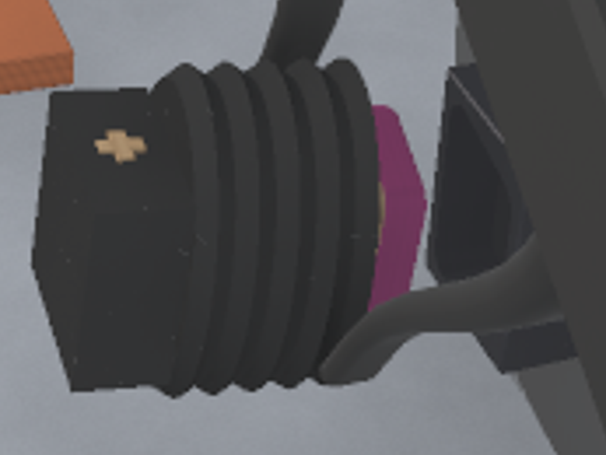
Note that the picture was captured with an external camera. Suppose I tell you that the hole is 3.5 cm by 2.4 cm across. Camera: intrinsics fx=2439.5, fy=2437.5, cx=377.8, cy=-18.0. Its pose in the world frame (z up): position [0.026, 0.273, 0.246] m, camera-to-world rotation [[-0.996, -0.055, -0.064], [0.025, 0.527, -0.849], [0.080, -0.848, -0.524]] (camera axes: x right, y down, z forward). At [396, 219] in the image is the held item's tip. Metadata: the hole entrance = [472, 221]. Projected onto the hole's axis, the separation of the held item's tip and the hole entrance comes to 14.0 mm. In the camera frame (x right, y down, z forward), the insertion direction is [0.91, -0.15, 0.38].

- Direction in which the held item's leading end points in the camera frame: [0.94, -0.02, 0.35]
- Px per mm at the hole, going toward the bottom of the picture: 6.1
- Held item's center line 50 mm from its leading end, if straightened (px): [98, 279]
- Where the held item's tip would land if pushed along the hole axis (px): [474, 204]
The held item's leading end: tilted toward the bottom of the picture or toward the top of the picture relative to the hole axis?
Down
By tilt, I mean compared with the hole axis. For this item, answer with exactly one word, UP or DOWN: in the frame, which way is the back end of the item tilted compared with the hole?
UP
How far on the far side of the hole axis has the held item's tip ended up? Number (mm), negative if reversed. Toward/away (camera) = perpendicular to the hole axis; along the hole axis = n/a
-2.2
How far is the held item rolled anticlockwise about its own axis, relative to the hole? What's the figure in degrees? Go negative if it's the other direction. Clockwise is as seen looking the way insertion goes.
0
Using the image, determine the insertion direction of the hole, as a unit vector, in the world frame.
[-0.93, -0.38, 0.00]
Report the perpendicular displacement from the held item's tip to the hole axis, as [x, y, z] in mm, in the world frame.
[0.0, 0.1, -3.5]
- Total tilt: 7°
